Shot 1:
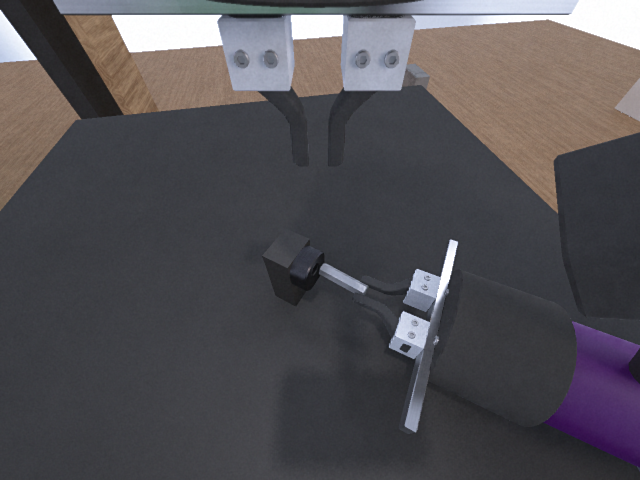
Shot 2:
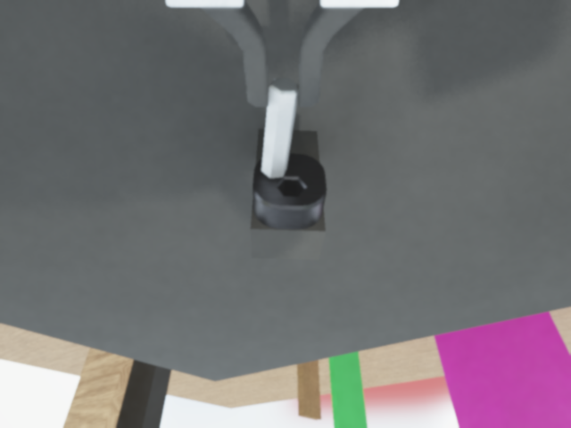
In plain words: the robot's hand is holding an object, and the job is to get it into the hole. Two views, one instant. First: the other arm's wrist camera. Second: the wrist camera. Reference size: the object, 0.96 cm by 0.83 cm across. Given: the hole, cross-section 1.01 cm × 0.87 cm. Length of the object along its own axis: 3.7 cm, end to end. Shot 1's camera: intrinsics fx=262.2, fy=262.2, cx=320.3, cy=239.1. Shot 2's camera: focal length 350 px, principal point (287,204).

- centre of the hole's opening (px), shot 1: (315,269)
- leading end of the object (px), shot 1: (321,268)
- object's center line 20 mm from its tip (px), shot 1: (344,280)
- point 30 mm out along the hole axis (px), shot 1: (353,287)
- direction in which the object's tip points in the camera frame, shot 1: [-0.84, -0.42, 0.35]
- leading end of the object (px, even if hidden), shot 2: (273,170)
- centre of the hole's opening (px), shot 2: (291,186)
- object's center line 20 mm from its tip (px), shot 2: (279,128)
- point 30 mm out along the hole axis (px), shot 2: (297,120)
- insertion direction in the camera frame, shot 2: [-0.05, 0.64, 0.77]
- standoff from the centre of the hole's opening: 0.13 cm
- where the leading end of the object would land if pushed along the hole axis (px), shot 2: (273,173)
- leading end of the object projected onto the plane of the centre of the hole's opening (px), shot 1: (320,267)

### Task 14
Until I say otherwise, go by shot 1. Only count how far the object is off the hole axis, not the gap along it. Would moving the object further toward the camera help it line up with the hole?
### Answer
Yes

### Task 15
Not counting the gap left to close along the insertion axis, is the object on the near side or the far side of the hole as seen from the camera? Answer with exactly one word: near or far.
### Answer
far

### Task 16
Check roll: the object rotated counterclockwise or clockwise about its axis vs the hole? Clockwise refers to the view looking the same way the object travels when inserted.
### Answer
counterclockwise

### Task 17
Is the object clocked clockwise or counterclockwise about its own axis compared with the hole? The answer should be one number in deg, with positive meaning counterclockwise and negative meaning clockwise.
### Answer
+14

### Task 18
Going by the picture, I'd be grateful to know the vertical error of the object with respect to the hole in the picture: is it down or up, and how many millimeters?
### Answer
Up, 2.6 mm

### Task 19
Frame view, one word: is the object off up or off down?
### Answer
up

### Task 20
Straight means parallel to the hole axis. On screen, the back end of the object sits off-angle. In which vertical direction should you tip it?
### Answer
Up

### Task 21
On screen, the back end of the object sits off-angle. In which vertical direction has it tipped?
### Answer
Down

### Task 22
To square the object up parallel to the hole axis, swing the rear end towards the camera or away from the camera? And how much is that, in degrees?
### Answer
2° away

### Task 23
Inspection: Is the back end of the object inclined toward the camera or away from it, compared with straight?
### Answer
The back end is inclined 2° toward the camera.
